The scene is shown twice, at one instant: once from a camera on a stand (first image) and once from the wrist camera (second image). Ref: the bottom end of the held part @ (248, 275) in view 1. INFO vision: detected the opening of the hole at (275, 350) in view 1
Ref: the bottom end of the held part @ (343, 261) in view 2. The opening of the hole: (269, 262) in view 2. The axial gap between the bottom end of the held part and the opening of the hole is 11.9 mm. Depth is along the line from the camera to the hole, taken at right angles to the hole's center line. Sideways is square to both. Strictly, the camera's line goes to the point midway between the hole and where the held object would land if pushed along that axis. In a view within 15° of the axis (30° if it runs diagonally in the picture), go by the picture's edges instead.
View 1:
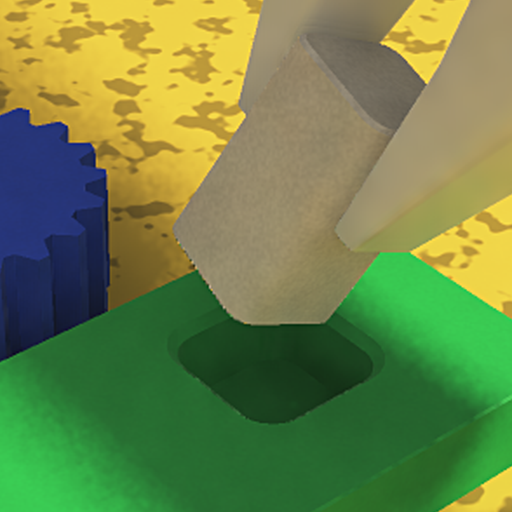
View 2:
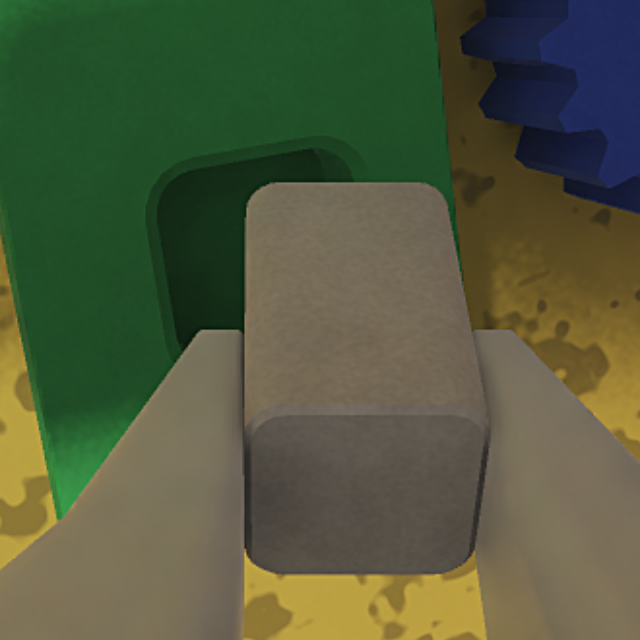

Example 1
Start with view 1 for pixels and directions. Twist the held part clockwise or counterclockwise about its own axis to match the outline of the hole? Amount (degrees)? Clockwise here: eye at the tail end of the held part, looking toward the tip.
Counterclockwise, 5°

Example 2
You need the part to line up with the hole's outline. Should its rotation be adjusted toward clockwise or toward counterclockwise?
It should be adjusted toward counterclockwise.

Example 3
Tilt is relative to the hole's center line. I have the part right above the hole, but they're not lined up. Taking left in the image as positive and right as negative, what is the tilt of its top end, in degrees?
-29°

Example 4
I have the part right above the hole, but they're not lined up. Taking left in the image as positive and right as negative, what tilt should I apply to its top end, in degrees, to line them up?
29°

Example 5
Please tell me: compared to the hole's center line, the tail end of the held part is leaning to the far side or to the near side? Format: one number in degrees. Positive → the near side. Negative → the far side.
-3

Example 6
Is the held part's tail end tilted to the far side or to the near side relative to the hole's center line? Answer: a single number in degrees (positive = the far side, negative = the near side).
3

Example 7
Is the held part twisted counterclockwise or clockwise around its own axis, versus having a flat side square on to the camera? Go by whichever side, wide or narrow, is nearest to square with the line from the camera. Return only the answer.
Clockwise

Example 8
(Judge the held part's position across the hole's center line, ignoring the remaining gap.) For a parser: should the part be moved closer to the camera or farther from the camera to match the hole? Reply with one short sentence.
It should be moved closer to the camera.

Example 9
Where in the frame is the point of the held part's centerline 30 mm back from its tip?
(355, 127)

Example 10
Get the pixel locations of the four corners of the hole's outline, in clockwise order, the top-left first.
(164, 342), (282, 283), (388, 359), (266, 426)

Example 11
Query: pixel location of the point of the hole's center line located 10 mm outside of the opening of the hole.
(278, 300)

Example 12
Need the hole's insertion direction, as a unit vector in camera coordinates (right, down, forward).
[0.02, 0.78, 0.63]

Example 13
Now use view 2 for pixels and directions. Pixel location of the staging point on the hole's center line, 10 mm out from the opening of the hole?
(291, 277)

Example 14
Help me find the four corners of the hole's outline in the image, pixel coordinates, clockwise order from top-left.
(152, 179), (353, 142), (378, 339), (185, 380)

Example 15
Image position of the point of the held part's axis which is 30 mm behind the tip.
(358, 440)

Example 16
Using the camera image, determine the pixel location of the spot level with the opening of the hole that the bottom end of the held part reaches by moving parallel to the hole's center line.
(313, 245)

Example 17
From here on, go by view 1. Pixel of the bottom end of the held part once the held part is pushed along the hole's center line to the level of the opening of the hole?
(246, 335)
